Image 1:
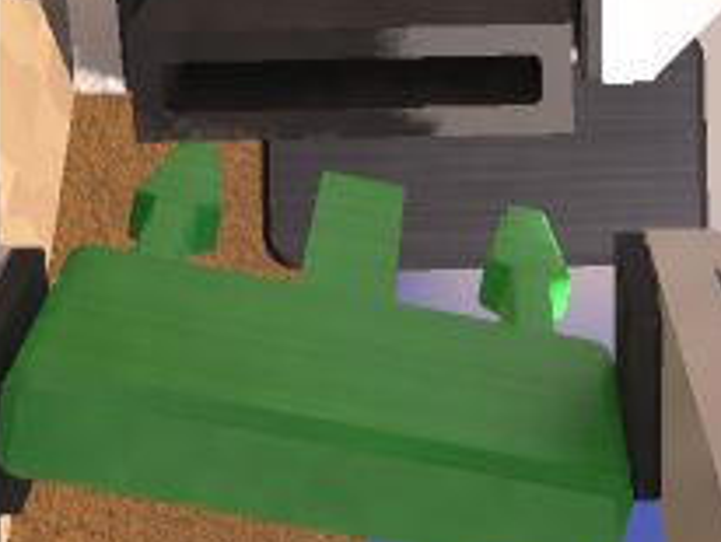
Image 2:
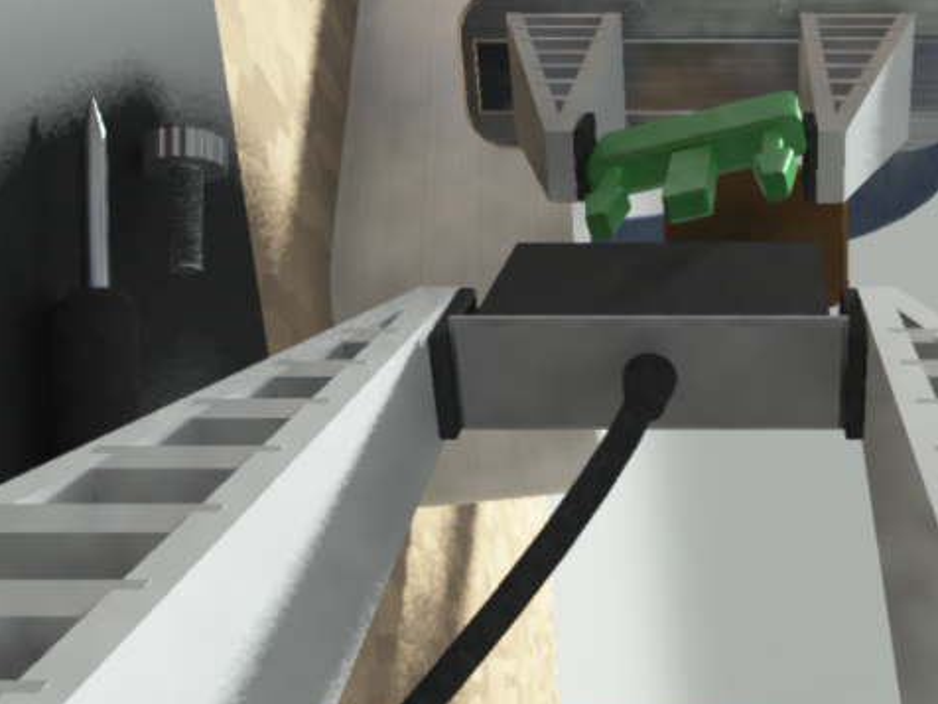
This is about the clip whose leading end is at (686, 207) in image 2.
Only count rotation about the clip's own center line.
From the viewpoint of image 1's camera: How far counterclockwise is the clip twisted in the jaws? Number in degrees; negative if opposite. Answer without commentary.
-13
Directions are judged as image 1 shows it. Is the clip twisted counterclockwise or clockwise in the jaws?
clockwise
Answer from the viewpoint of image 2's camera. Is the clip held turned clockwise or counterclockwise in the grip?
counterclockwise
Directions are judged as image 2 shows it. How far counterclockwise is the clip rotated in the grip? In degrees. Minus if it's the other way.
13
